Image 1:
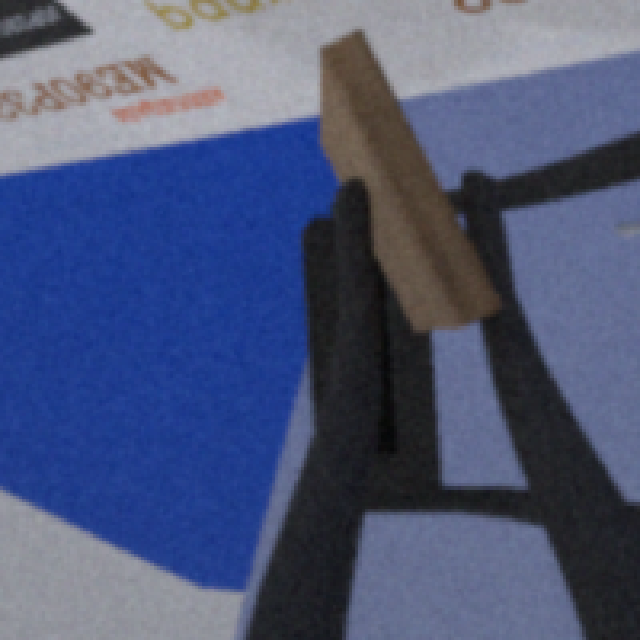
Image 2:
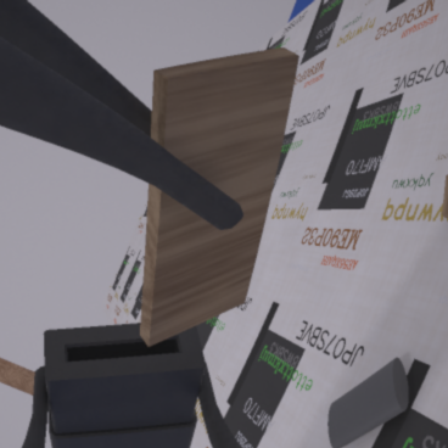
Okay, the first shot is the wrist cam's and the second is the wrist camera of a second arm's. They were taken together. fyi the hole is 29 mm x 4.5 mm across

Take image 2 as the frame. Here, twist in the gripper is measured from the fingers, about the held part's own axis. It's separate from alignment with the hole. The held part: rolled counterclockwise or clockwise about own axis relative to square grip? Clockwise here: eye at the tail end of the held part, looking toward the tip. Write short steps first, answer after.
Across its tip, its midline runs from [144, 341] to [239, 298]
Square in the fingers, that would run from [136, 323] to [249, 314]
So it's rolled about 23° counterclockwise
Final answer: counterclockwise

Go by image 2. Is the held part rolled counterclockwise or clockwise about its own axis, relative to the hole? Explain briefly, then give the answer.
Across its tip, its midline runs from [144, 341] to [239, 298]
Matched to the hole, that would run from [136, 323] to [249, 314]
So it's rolled about 23° counterclockwise
Final answer: counterclockwise

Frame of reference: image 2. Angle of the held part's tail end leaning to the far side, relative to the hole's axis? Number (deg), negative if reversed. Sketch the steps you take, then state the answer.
If it were straight, the held part would be seen about 41° from end-on
It's seen about 41° from end-on
Its tail end leans 41 - 41 = 0°
Final answer: 0
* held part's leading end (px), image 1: [381, 229]
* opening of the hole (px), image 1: [375, 355]
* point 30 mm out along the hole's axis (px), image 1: [384, 358]
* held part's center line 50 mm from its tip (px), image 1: [401, 193]
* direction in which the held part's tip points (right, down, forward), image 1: [-0.01, 0.25, 0.97]
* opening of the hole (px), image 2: [123, 348]
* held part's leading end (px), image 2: [194, 318]
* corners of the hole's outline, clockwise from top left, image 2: [66, 346], [176, 337], [179, 350], [67, 360]
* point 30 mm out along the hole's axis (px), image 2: [125, 265]
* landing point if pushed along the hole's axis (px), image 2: [189, 347]
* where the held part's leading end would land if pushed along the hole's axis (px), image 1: [377, 235]

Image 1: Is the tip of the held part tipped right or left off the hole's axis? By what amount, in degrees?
0 degrees

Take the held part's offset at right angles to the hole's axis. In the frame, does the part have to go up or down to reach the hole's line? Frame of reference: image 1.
It has to go down in the frame.

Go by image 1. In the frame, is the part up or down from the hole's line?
It's up from the line in the frame.
